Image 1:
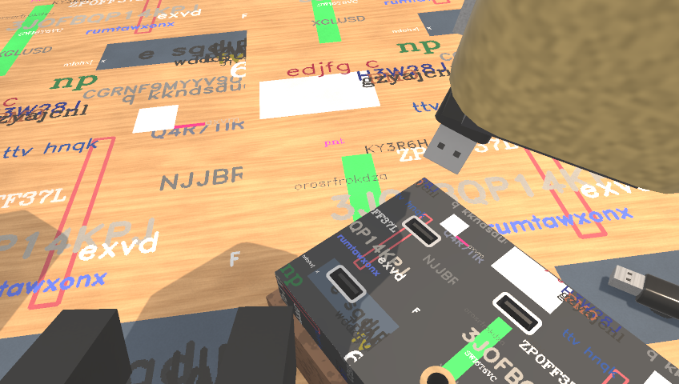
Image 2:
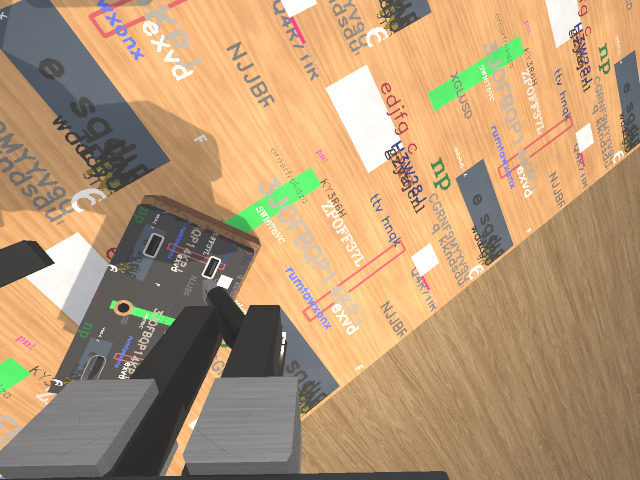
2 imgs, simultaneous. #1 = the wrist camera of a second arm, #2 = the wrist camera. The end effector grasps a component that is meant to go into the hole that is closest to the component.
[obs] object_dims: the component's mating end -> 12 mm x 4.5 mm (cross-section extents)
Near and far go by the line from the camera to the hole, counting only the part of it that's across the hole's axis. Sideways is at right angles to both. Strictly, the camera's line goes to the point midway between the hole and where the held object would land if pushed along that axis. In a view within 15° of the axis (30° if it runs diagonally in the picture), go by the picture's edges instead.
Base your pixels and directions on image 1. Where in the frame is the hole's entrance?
(421, 231)
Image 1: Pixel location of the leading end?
(440, 163)
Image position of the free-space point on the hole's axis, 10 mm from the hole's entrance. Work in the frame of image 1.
(423, 213)
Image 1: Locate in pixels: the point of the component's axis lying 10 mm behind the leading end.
(457, 136)
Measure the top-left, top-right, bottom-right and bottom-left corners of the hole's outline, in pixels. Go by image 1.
(404, 224), (414, 217), (438, 238), (428, 245)
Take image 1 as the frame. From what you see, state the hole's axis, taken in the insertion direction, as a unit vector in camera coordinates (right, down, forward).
[0.04, 0.69, 0.72]
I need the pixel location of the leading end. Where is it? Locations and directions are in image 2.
(207, 289)
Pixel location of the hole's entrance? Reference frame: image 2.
(211, 267)
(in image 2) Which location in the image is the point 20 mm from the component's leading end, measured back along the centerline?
(222, 310)
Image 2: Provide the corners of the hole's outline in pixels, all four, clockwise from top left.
(211, 257), (219, 260), (211, 277), (203, 274)
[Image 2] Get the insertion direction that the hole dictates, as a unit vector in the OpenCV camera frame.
[-0.28, -0.16, 0.95]
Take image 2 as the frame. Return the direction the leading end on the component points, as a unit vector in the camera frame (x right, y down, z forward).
[-0.65, -0.38, 0.66]
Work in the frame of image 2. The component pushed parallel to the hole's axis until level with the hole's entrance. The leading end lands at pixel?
(214, 271)
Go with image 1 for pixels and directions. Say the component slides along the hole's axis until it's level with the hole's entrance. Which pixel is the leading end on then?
(429, 230)
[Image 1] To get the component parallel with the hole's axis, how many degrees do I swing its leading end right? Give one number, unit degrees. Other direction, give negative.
20
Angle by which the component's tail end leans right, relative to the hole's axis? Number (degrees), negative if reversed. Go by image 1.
20
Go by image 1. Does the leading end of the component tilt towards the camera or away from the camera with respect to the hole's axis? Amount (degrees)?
23° towards
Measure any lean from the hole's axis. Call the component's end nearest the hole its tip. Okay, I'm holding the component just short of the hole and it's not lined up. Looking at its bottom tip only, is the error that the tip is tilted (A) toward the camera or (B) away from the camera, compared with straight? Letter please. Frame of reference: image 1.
A
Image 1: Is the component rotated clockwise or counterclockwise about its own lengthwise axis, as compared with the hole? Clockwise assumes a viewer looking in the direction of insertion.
counterclockwise
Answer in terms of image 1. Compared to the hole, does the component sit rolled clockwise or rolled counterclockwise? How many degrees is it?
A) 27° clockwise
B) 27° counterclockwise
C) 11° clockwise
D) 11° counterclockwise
B
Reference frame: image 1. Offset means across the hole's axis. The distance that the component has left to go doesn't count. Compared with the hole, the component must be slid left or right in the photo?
Left
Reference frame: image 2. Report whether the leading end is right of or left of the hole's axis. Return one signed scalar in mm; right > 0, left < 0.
2.6
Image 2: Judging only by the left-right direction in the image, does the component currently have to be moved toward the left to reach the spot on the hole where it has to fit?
Yes
